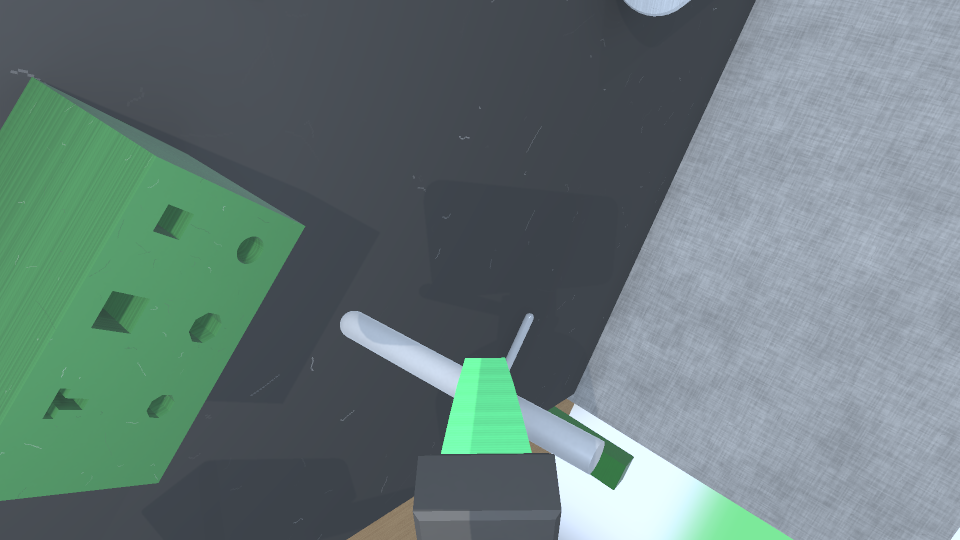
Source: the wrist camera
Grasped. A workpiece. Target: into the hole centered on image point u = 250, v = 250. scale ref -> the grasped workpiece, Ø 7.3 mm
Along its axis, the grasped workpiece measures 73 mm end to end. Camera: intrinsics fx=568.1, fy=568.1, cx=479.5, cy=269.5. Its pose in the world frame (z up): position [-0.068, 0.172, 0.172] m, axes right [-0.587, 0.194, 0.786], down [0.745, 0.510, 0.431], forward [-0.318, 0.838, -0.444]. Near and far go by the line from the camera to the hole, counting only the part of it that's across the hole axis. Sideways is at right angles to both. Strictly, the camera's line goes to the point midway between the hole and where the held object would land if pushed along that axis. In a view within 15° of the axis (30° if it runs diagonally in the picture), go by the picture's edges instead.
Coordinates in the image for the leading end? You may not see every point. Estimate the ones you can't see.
(344, 319)
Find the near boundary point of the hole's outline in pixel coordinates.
(240, 243)
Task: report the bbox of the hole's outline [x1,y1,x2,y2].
[236, 236, 263, 263]
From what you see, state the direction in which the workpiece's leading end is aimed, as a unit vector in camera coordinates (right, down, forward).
[-0.81, -0.34, 0.48]
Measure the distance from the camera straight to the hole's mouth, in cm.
15.2 cm
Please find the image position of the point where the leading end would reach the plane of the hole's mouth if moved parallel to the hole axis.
(295, 285)
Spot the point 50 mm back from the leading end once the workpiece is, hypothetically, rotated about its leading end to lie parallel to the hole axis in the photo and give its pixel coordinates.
(495, 423)
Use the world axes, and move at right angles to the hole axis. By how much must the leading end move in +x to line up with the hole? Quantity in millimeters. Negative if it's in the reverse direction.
2.0
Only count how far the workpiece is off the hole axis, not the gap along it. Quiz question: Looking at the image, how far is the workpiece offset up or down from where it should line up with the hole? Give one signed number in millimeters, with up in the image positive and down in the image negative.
-0.9 mm
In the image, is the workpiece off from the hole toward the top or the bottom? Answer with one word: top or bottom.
bottom
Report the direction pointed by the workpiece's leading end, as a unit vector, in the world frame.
[0.07, 0.07, -0.99]
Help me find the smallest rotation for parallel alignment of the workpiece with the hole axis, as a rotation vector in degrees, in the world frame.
[-4, 4, 0]
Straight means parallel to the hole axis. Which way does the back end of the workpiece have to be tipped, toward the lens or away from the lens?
Away from the lens
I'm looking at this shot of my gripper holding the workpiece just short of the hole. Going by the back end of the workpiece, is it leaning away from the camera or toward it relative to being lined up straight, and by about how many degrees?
Toward the camera, 4°
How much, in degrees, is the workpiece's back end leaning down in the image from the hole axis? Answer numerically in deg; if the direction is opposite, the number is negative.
-4
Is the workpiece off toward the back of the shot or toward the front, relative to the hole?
Toward the back
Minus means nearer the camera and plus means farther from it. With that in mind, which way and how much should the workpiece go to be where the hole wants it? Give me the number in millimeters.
-21.1 mm
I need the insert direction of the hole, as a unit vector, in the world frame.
[0.00, 0.00, -1.00]
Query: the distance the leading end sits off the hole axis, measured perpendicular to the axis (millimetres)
21.1 mm
